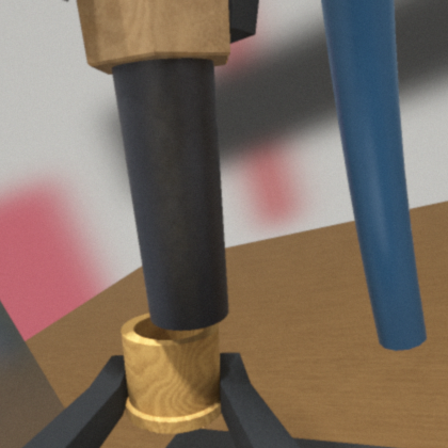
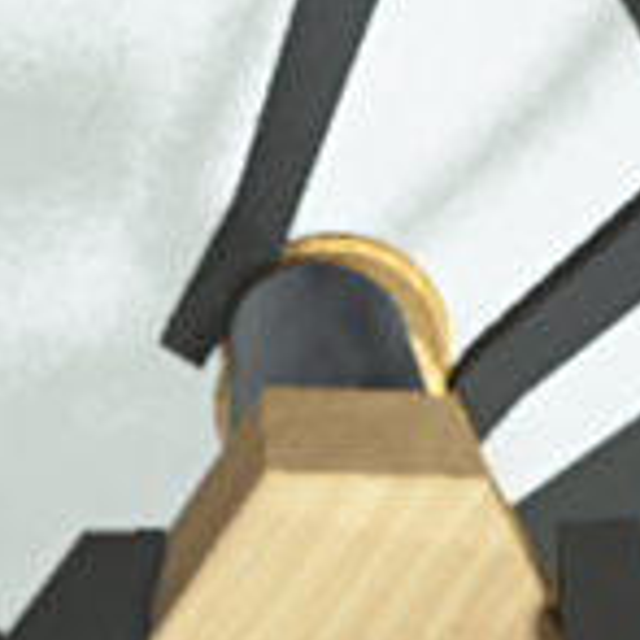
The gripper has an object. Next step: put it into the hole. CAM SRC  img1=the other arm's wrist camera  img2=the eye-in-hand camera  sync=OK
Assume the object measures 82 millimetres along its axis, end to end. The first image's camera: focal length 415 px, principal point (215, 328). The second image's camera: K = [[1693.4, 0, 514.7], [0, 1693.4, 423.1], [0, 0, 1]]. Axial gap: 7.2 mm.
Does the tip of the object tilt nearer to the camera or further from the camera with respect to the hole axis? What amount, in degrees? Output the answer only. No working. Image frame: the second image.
Further, 3°
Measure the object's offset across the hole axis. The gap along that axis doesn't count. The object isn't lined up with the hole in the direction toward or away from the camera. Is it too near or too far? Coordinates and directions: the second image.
Too near
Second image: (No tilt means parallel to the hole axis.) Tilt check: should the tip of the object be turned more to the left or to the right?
right
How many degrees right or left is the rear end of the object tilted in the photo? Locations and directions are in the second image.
5° right.
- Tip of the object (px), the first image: (189, 312)
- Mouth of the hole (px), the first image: (170, 325)
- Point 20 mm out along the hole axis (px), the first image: (166, 262)
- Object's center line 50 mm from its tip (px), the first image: (168, 116)
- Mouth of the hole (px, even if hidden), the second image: (329, 411)
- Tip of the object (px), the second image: (320, 350)
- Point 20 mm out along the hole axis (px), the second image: (323, 473)
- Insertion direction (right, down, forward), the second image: [-0.06, -0.37, 0.93]
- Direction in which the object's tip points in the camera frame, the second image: [-0.15, -0.33, 0.93]
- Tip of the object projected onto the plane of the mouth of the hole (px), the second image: (322, 331)
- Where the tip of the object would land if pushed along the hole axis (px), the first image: (190, 336)
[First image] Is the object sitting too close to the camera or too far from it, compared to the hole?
Too close
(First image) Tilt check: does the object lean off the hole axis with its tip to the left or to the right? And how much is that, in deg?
Right, 3°
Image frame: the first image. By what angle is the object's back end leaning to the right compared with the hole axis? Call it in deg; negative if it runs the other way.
-3
